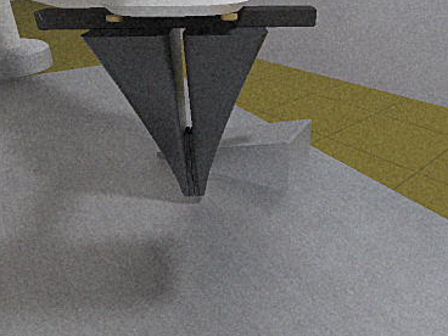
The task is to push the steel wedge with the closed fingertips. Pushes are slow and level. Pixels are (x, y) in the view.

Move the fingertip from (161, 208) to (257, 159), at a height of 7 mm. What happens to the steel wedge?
It slides, and turns counterclockwise by about 25° (seen from above).
